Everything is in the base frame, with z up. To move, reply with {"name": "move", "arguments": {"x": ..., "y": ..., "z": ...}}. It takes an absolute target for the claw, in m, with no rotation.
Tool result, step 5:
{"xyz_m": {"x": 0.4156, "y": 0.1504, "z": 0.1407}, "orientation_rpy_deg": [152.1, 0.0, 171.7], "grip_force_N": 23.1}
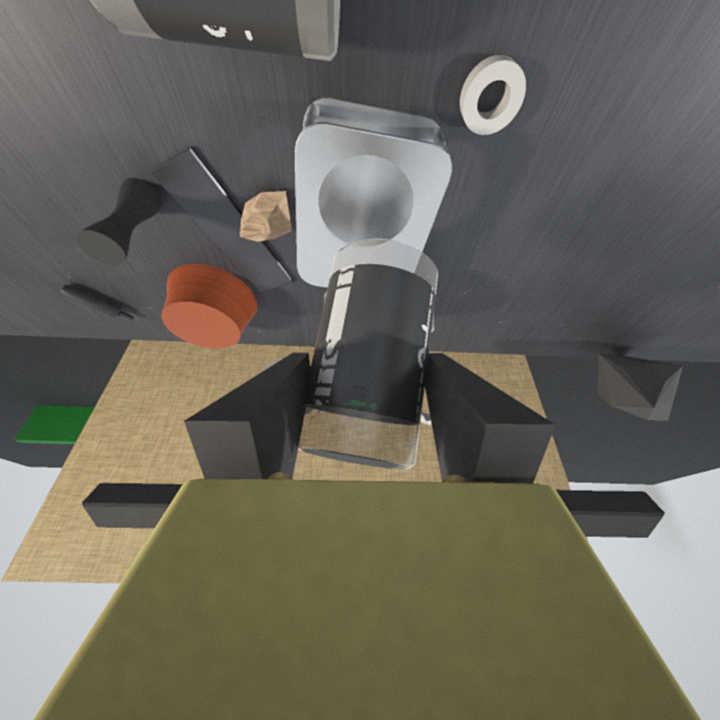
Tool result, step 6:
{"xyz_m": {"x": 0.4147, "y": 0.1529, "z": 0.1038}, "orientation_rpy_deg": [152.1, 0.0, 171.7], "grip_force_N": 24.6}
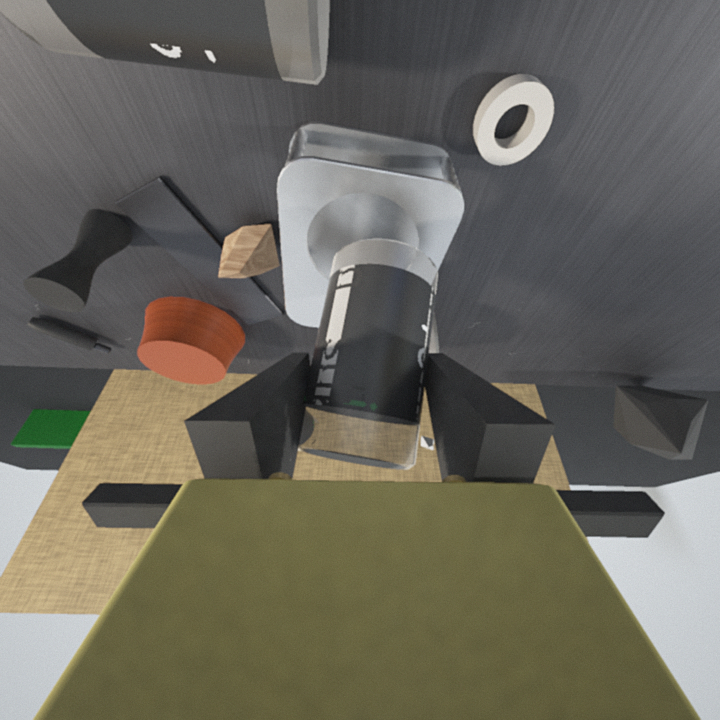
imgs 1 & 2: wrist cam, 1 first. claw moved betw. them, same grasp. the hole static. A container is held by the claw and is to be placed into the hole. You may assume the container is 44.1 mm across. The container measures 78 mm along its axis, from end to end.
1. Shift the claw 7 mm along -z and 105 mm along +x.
{"name": "move", "arguments": {"x": 0.5197, "y": 0.1529, "z": 0.0968}}

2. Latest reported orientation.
[152.1, 0.0, 171.7]

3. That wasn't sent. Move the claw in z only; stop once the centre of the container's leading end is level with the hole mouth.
{"name": "move", "arguments": {"x": 0.4147, "y": 0.1529, "z": 0.0917}}
